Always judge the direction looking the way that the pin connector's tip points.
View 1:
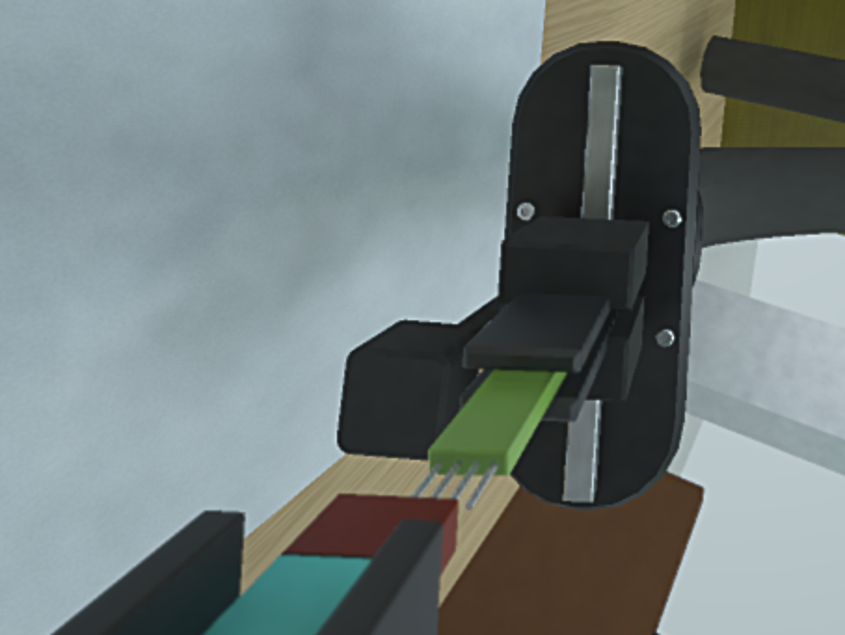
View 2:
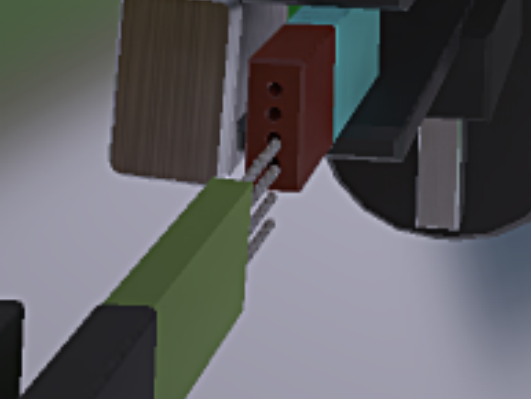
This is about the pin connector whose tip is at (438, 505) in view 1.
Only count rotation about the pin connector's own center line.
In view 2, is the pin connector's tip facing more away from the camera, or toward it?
Away
